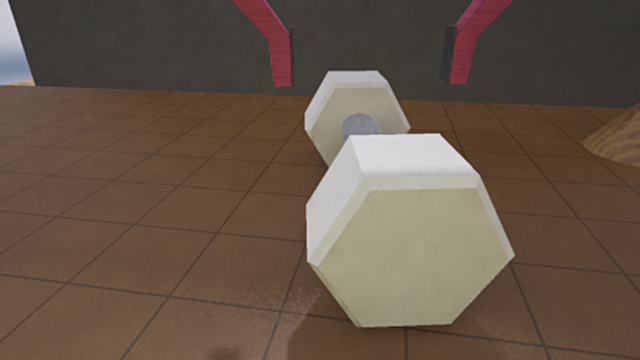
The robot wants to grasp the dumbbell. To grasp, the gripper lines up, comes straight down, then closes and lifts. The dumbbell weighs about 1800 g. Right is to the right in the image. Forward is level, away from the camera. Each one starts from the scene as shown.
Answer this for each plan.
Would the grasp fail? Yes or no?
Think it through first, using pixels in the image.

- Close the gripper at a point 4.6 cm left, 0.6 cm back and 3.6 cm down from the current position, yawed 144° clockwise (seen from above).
Open fingertips: [217, 170] and [336, 136]
Their height above the table: 3.8 cm
Way in: a finger hits the dumbbell at [354, 130].
Answer: Yes

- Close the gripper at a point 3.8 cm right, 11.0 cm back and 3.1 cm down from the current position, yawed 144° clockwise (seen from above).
Open fingertips: [460, 326] and [583, 218]
Their height above the table: 4.3 cm
Way in: clear.
Between the pads: nothing. They close 0.8 cm to the side of it.
Answer: Yes
